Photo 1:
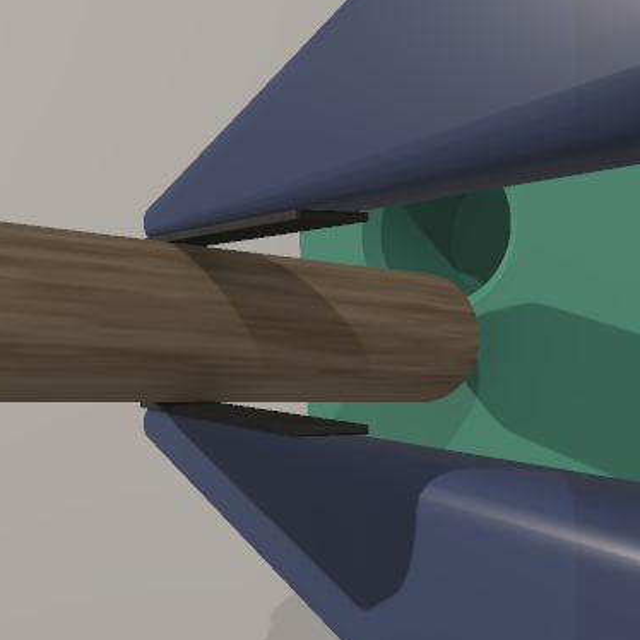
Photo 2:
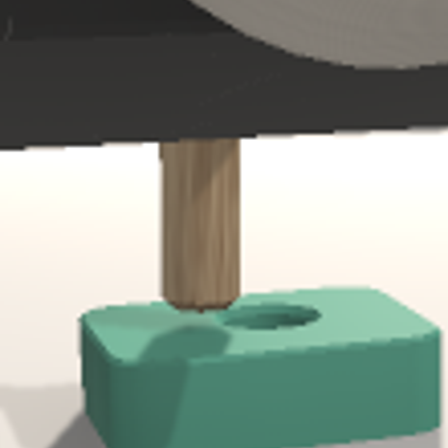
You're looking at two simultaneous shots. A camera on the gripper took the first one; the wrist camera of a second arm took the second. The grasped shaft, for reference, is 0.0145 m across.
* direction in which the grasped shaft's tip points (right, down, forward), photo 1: [0.78, 0.04, 0.63]
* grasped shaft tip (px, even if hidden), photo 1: [431, 338]

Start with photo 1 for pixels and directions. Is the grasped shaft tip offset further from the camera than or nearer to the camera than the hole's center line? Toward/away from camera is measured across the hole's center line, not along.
nearer

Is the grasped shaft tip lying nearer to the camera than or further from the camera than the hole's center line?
nearer

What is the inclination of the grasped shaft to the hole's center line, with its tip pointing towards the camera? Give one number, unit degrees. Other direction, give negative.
0
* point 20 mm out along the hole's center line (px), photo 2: [264, 213]
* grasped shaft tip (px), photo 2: [201, 306]
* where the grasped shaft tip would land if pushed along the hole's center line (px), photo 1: [448, 338]
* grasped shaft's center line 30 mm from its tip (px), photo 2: [199, 147]

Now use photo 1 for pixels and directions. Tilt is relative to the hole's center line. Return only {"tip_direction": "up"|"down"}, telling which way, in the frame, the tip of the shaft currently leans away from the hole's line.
{"tip_direction": "down"}
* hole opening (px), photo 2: [267, 316]

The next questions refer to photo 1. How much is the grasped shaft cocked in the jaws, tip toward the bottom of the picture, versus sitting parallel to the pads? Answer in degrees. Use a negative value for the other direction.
3
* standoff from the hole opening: 3.3 mm
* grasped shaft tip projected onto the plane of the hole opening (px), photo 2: [201, 323]
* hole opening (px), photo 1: [434, 227]
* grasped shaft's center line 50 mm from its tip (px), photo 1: [93, 317]
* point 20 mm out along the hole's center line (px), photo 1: [325, 215]

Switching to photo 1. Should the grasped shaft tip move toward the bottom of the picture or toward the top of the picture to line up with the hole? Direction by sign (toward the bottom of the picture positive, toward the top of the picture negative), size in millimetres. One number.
-12.8

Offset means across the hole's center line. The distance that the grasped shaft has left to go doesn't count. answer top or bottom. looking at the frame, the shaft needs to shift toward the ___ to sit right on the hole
top
